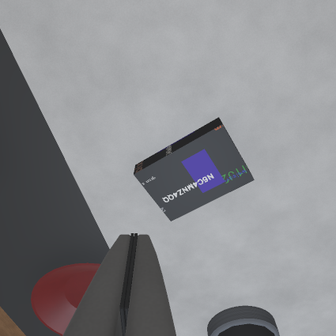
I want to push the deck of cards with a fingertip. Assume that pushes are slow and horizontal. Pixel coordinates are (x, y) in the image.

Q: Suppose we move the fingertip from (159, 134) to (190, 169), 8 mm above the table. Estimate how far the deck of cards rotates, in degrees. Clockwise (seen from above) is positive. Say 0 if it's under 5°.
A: 0
